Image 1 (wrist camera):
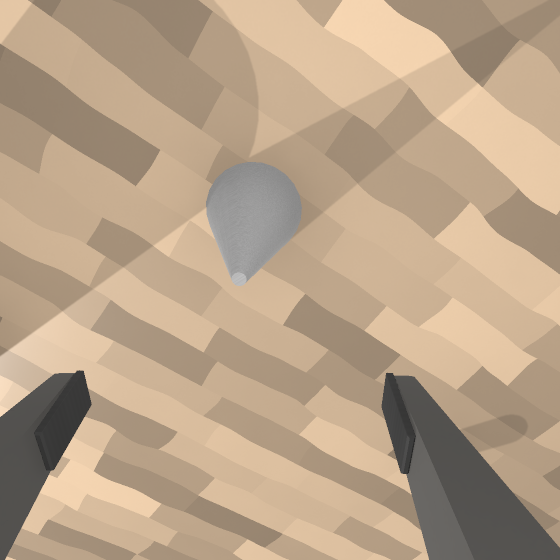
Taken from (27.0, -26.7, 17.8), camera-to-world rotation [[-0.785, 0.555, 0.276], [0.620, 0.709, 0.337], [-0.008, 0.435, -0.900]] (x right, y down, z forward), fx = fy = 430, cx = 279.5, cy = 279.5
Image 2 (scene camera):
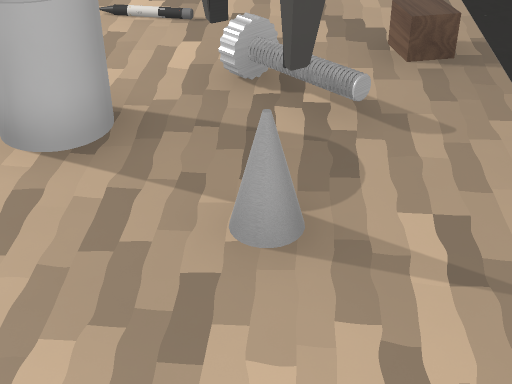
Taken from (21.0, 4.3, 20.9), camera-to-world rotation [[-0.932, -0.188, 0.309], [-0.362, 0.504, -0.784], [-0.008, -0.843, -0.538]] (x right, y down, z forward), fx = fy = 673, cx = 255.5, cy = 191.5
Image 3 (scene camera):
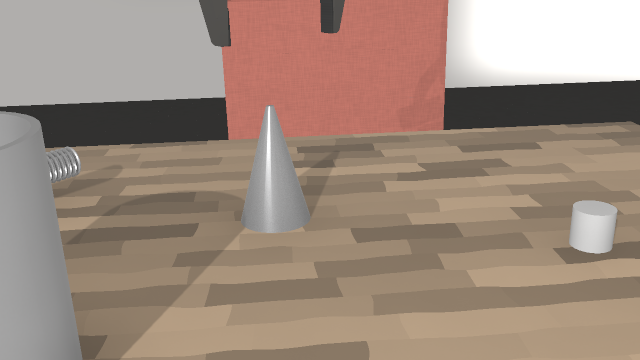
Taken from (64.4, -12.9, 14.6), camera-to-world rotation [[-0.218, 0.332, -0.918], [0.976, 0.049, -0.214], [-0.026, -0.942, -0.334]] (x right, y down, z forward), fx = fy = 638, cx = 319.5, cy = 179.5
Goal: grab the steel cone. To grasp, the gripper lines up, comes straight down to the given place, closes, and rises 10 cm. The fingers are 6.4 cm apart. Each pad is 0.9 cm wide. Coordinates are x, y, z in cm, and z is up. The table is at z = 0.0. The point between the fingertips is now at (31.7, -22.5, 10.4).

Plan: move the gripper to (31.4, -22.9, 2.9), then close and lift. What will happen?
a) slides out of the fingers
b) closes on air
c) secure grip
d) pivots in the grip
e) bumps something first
c

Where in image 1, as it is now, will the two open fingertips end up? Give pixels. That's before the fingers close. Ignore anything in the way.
(168, 243) and (341, 244)

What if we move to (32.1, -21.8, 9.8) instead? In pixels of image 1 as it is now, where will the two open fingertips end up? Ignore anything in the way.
(108, 399) and (377, 401)
